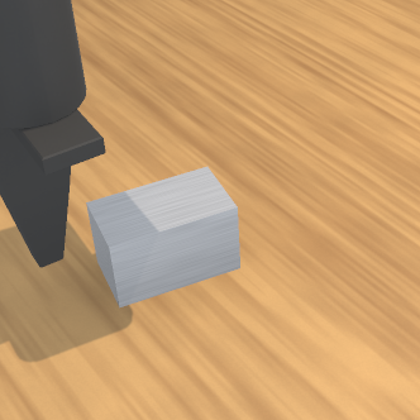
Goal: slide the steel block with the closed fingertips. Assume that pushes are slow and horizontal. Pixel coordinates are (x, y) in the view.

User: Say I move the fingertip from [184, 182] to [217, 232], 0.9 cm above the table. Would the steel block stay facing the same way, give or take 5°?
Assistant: No.
